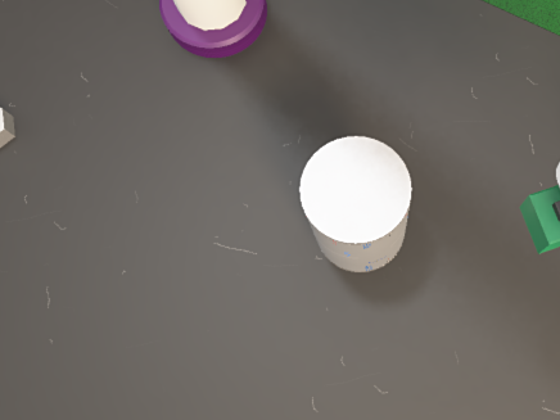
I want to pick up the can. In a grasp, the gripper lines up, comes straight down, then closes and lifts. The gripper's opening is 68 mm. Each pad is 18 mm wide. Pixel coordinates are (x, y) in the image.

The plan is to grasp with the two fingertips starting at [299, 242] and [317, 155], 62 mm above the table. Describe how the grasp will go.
It slips out as the fingers close.
